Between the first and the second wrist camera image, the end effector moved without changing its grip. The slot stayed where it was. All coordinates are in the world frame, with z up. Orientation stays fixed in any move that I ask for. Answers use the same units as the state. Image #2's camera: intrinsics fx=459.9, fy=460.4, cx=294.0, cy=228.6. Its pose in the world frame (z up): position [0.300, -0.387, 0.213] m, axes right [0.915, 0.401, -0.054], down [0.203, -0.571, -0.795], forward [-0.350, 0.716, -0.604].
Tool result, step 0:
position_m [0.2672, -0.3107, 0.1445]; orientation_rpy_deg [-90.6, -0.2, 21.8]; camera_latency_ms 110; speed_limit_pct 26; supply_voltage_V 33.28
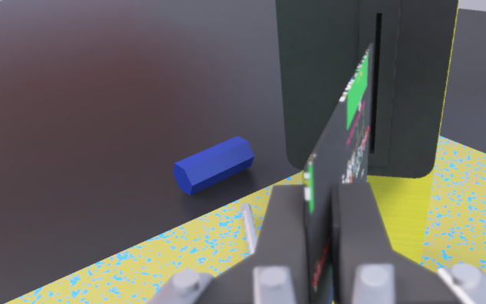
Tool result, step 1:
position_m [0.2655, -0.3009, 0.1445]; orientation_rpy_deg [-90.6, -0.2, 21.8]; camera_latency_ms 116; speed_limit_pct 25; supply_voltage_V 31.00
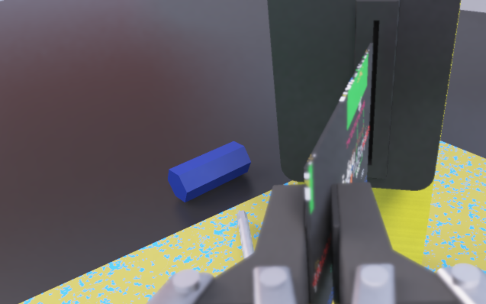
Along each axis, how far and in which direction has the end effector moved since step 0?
[-0.0017, 0.0098, 0.0000]
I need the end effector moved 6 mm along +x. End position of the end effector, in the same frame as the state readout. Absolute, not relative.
[0.2715, -0.3009, 0.1445]
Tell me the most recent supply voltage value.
31.00 V
